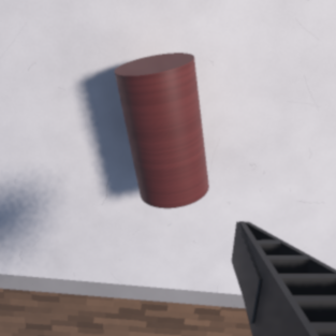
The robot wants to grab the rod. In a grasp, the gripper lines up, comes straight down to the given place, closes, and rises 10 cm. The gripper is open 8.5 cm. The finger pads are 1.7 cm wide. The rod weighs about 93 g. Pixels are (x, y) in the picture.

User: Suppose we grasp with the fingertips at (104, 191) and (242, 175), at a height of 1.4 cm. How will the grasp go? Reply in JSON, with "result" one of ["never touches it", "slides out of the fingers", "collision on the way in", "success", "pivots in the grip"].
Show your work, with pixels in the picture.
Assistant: Way in: clear.
The fingers overlap it by 2.8 cm from their tips.
Width at the pads: 4.1 cm
Once gripped, the pads press on it head-on.
Weight: about 93 g
Center of mass: (164, 131), 3.6 cm horizontally from the middle of where it's gripped
The pads can hold that.
Answer: {"result": "success"}
